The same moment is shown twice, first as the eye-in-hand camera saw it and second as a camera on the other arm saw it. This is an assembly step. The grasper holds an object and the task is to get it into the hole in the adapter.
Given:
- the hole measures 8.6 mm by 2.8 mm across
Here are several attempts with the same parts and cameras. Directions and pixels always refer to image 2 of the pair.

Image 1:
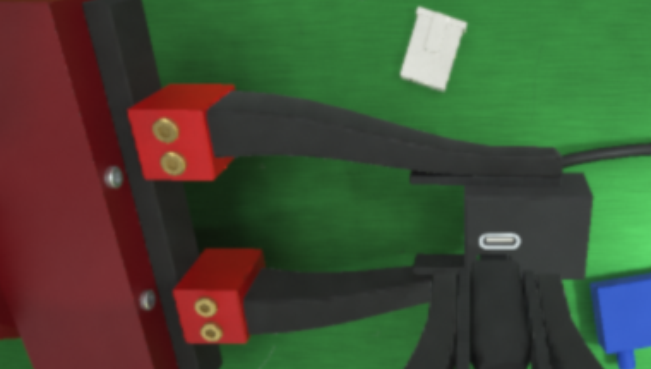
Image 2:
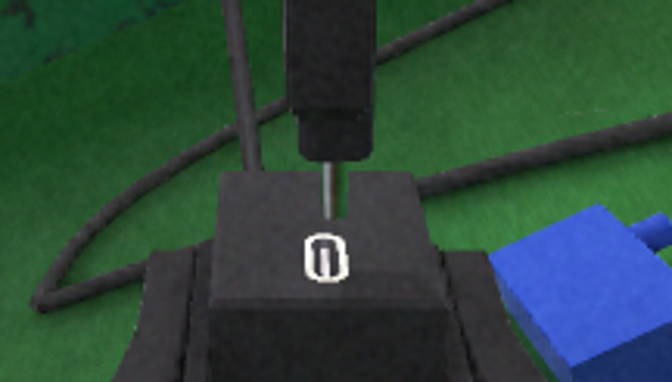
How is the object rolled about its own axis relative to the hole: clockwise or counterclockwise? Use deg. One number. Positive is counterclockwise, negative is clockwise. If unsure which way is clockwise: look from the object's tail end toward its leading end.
0
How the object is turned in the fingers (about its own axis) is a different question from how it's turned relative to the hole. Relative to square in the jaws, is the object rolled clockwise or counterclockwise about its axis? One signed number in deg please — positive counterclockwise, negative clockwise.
0
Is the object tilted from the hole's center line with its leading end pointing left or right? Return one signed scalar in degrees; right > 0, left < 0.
1
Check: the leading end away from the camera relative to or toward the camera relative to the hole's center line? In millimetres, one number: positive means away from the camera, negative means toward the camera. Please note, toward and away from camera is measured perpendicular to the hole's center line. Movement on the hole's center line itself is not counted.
-1.7
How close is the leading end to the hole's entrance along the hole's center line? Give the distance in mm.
7.3 mm

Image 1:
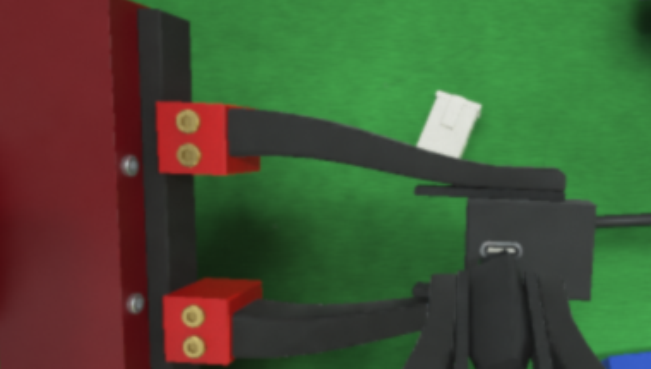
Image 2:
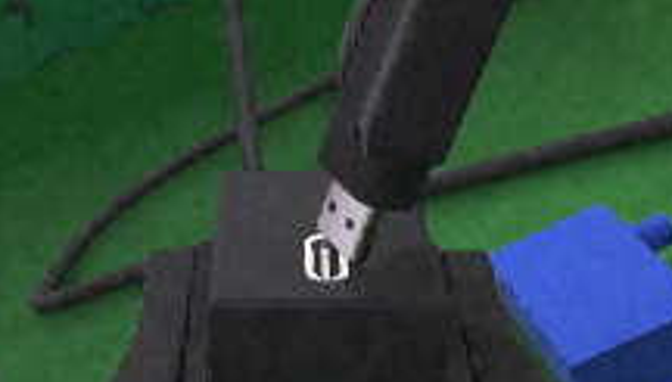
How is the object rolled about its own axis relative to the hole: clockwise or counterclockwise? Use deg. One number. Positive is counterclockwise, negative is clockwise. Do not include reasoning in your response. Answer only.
26
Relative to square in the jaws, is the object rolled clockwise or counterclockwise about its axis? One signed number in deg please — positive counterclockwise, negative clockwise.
25
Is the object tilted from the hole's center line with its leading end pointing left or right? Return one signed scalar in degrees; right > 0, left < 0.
-18
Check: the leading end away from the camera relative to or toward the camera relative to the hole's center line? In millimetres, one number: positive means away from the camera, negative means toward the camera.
-1.7
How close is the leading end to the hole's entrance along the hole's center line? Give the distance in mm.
2.6 mm

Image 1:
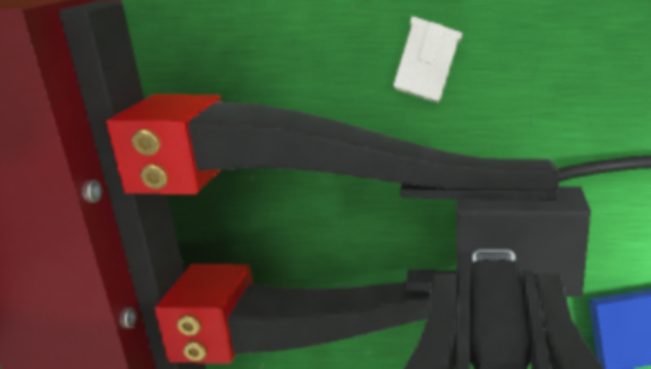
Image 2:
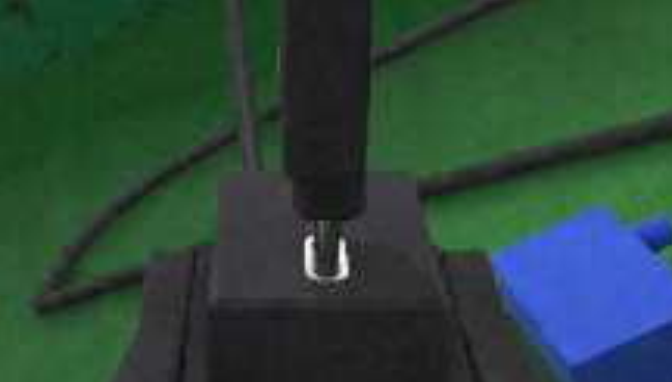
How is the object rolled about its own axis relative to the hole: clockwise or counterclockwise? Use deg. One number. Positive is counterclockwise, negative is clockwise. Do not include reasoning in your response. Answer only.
0
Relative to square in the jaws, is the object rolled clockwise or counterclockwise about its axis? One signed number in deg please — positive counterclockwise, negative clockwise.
0
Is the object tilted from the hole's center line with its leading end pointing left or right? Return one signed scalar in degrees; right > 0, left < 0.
0
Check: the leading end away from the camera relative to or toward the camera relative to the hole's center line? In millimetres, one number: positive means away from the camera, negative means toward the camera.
0.0
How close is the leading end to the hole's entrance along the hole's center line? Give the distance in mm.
0.2 mm

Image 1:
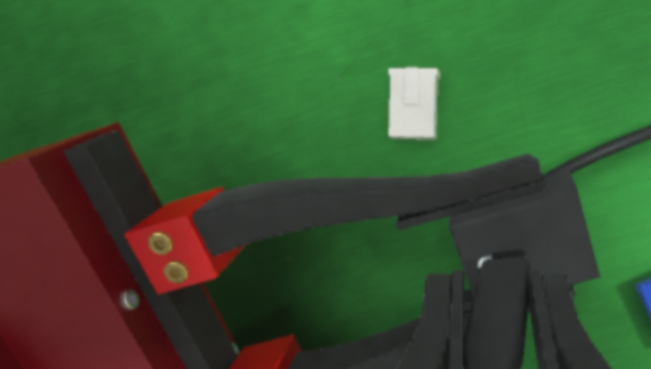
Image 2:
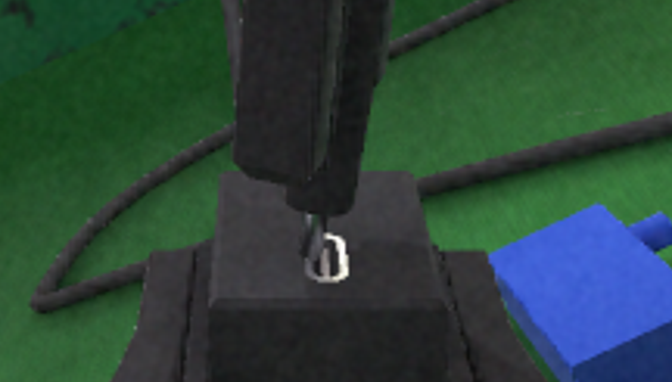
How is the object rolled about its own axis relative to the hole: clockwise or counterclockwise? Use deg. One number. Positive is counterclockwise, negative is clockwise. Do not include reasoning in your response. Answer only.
-6
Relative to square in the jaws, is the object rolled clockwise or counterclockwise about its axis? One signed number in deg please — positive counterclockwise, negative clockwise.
13
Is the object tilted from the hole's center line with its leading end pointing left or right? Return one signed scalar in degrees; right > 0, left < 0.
-6
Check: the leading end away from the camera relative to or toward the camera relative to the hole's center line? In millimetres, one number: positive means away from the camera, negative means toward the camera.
2.7
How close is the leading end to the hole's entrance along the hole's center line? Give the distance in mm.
0.7 mm

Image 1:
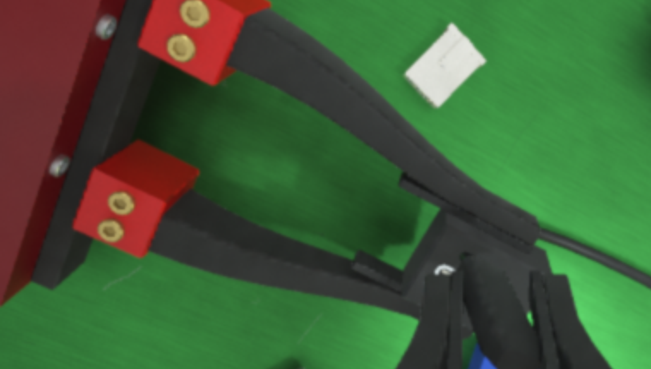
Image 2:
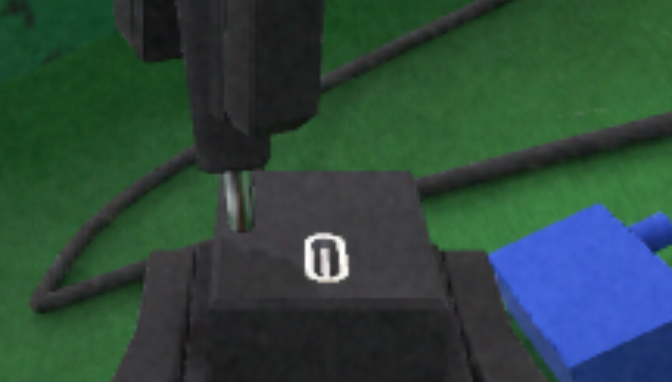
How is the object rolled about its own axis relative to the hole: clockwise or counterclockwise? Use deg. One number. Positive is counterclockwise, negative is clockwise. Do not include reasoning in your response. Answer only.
-1
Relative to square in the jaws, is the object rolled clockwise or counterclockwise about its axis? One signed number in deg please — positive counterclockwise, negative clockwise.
-31
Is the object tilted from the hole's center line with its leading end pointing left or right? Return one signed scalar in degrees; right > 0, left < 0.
6
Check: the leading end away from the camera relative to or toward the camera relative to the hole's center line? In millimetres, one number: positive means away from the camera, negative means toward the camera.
0.6
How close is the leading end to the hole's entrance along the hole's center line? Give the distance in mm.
4.3 mm

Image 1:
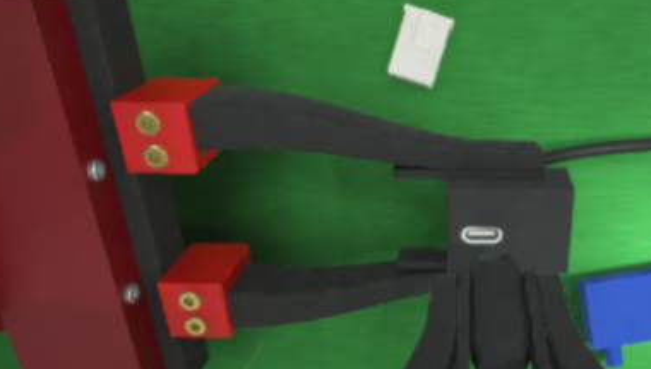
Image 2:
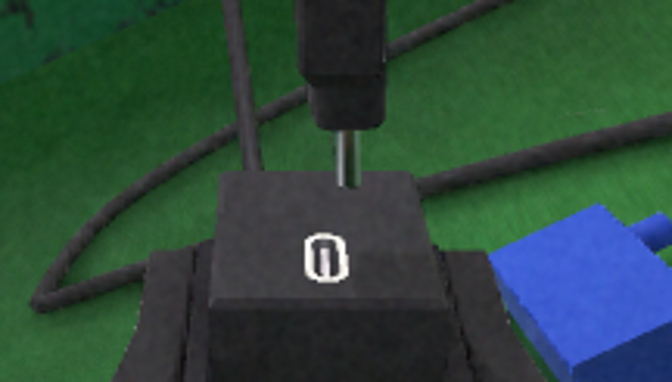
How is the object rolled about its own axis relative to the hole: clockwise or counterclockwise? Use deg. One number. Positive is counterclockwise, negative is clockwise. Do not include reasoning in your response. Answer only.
3
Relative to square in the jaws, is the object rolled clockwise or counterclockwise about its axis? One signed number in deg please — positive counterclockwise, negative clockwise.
3
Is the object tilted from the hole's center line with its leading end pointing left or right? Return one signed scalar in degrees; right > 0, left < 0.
2
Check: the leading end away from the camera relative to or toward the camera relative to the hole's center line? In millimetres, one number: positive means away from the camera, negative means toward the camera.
2.8
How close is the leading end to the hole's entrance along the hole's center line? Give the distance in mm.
8.6 mm
